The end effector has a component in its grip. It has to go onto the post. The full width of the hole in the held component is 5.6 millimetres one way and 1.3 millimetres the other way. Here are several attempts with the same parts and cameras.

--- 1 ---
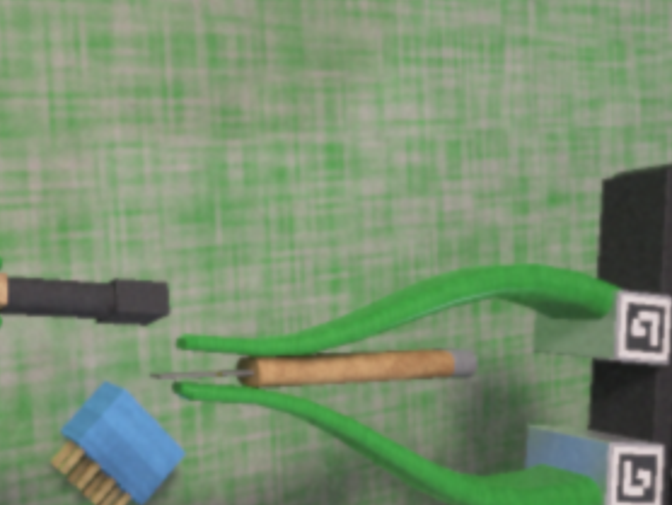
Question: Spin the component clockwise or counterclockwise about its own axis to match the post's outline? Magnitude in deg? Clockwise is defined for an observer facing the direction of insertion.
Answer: 14 deg clockwise
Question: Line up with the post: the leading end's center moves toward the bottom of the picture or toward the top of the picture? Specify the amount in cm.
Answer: 1.57 cm down
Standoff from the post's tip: 0.04 cm

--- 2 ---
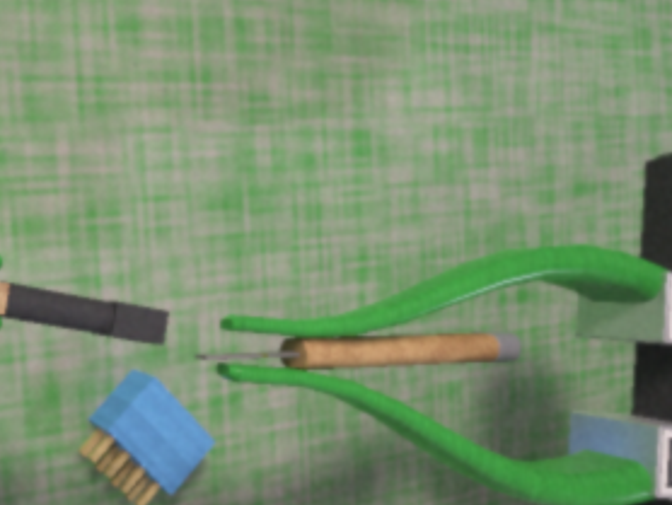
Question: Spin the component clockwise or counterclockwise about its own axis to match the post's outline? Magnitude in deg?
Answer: 0 deg
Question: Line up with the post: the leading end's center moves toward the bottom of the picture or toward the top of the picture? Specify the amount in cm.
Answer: 0.67 cm down
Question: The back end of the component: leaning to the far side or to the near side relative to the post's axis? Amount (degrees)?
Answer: 1 deg to the near side
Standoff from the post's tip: 0.81 cm

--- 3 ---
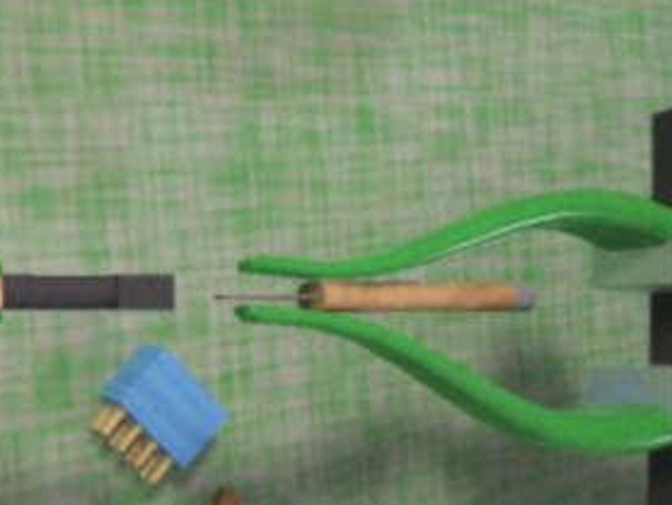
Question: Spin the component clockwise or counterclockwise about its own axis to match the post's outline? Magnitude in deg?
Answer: 2 deg counterclockwise
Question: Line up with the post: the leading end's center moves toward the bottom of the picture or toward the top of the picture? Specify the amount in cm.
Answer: 0.09 cm down
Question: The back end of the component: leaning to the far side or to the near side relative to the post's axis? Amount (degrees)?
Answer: 8 deg to the far side
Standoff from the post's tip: 1.08 cm

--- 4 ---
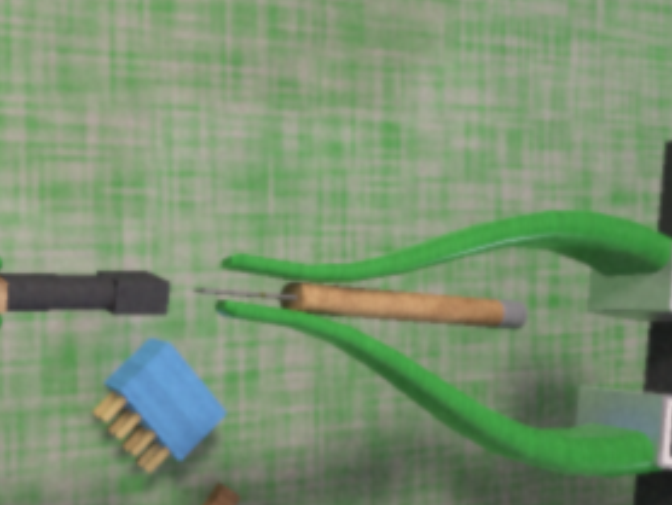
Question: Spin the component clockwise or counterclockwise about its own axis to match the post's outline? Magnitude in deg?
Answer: 14 deg counterclockwise
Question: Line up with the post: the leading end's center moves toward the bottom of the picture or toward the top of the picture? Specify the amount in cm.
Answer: 0.12 cm up
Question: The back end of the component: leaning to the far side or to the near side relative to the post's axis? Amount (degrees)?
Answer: 4 deg to the near side
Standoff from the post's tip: 1.05 cm

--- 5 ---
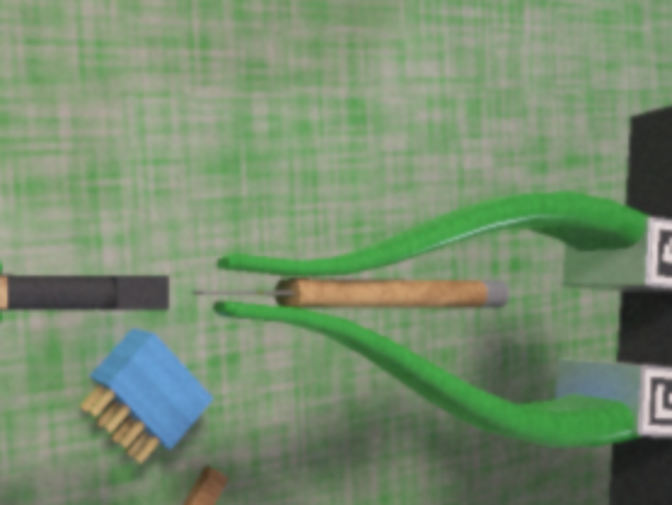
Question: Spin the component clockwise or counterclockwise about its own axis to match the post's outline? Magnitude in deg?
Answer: 0 deg
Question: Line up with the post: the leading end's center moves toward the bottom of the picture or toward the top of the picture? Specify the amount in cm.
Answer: 0.00 cm
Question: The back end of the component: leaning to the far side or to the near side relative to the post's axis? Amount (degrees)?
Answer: 0 deg
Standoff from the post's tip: 1.03 cm

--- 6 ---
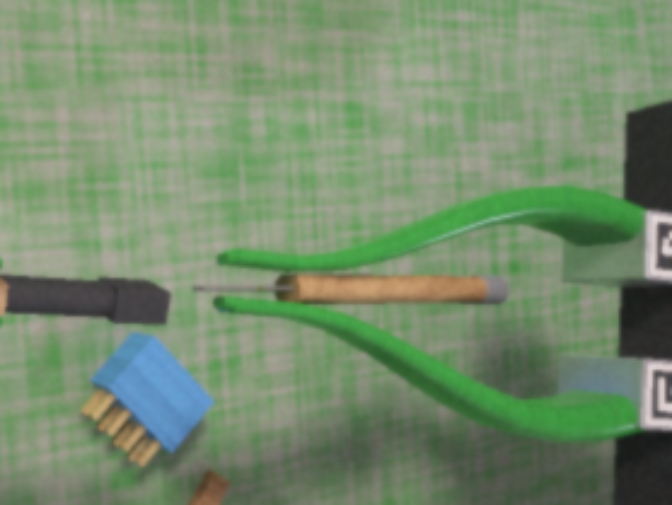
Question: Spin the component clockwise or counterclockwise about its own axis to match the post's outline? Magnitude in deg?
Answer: 16 deg counterclockwise
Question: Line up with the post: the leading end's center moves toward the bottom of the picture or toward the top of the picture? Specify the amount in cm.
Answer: 0.30 cm up
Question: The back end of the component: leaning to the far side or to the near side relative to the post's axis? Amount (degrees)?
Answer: 0 deg
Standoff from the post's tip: 1.01 cm

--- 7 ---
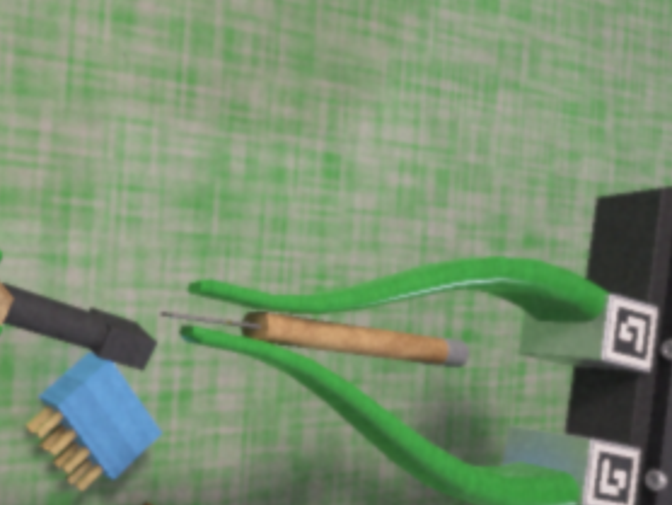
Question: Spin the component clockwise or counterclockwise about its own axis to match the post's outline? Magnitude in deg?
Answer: 22 deg counterclockwise
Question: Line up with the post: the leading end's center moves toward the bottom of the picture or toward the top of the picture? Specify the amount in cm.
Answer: 0.77 cm up
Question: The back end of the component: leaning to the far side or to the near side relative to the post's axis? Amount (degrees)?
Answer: 4 deg to the near side
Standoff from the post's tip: 0.27 cm

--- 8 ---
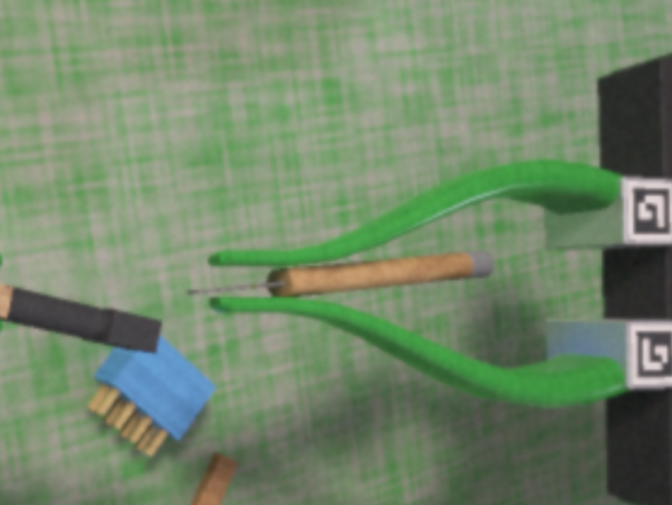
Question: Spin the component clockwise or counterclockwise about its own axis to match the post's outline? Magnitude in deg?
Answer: 1 deg counterclockwise
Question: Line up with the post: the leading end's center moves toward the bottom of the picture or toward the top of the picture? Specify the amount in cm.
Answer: 0.87 cm up
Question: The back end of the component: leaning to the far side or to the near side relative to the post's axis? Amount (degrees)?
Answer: 7 deg to the near side
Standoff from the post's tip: 1.35 cm
